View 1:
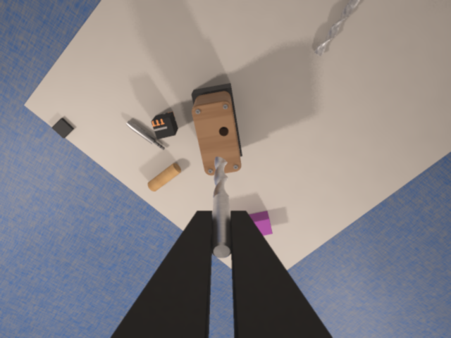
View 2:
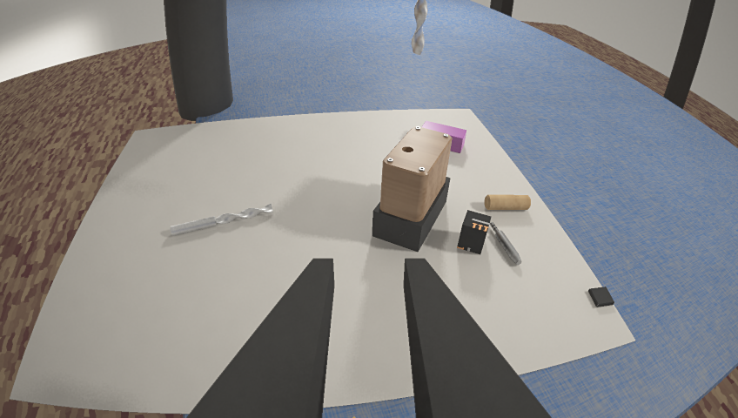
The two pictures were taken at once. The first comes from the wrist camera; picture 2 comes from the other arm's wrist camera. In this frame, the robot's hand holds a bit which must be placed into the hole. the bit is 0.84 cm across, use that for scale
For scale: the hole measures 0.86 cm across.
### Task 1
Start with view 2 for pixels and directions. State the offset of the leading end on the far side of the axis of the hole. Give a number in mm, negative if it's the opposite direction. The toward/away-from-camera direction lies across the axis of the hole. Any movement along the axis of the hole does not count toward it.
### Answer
-4.3
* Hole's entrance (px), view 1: (223, 131)
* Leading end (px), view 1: (220, 160)
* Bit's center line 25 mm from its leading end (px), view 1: (221, 178)
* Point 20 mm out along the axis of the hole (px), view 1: (224, 138)
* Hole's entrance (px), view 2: (407, 149)
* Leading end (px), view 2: (416, 53)
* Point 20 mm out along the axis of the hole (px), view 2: (410, 125)
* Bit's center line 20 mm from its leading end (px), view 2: (419, 23)
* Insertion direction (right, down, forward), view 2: [-0.03, 0.78, 0.62]
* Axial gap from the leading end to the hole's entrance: 75.1 mm
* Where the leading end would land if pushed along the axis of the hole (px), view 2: (408, 152)
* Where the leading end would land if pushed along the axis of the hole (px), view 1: (221, 127)
